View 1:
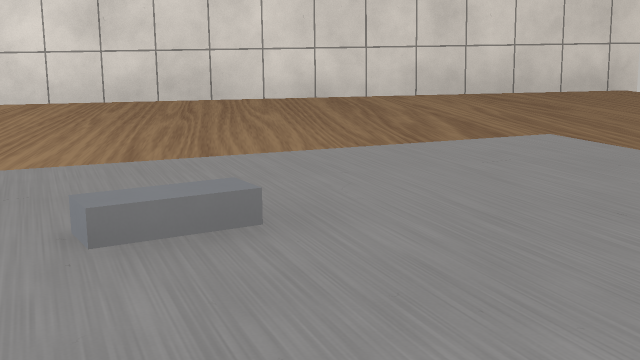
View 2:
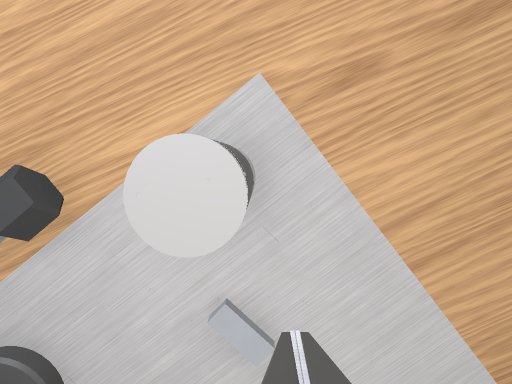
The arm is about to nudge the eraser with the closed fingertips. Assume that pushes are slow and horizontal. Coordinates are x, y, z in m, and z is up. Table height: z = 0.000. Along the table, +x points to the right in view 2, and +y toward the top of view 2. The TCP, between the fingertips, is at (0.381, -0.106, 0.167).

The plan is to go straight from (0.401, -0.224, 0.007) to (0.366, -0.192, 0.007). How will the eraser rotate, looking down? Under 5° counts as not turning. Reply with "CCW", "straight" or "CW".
straight
